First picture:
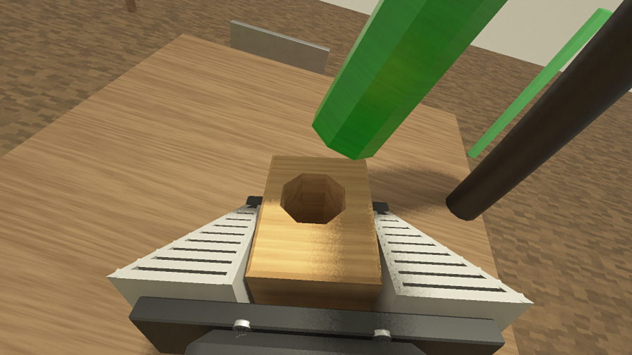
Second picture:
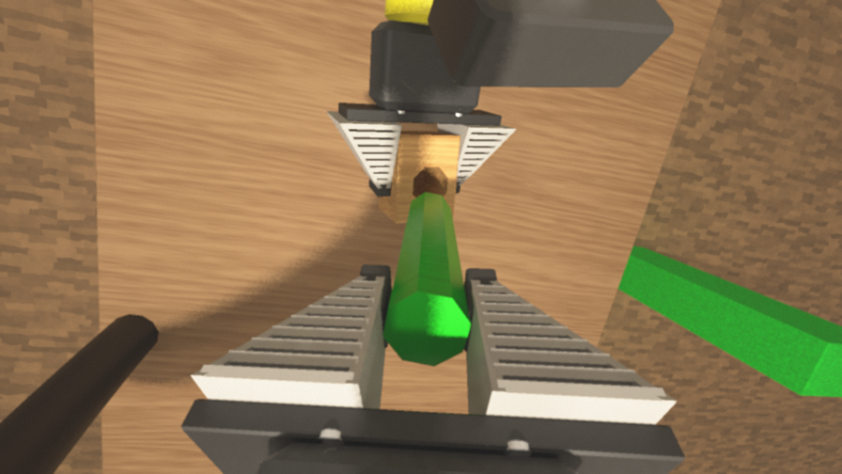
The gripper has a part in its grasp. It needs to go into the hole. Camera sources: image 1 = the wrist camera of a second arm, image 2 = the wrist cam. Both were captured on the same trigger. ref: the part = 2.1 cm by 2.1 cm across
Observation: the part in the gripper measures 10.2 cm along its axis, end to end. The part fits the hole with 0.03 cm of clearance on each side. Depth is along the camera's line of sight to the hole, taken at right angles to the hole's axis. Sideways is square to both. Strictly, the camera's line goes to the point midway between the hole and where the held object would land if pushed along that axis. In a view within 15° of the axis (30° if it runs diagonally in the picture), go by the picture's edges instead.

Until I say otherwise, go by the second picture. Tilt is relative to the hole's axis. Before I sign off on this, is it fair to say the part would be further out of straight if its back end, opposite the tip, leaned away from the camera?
No

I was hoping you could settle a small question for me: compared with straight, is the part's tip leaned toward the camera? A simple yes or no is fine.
No

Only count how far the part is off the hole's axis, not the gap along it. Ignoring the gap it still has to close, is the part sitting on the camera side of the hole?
Yes

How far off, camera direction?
2.7 mm too close to the camera.

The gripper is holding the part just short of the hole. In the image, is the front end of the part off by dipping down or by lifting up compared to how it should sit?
up

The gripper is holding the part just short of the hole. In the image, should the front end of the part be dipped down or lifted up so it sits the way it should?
down

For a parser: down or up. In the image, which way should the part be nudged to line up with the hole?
up

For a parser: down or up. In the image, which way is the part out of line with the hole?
down

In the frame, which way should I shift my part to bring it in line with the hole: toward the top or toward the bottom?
top
